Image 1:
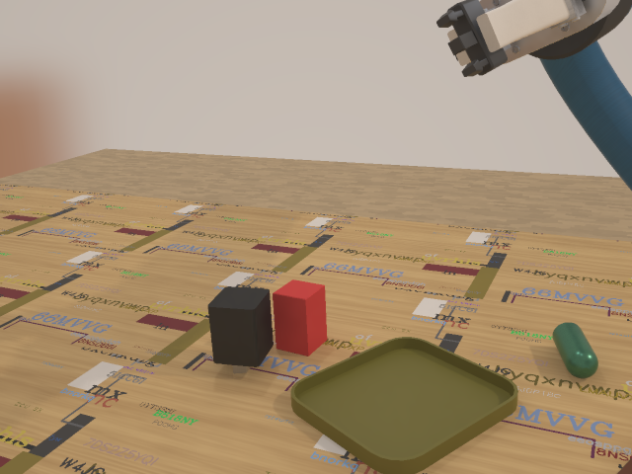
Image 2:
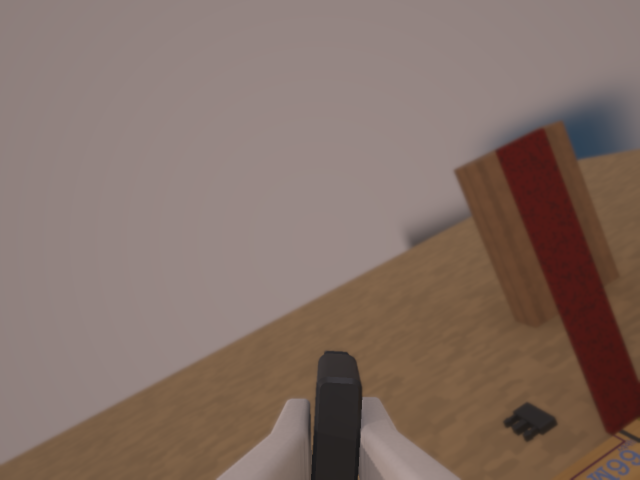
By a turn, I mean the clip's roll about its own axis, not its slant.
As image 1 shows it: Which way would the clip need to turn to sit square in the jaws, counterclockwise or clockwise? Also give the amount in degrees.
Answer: clockwise, 5 deg

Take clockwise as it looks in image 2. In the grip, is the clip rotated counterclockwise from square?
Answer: no
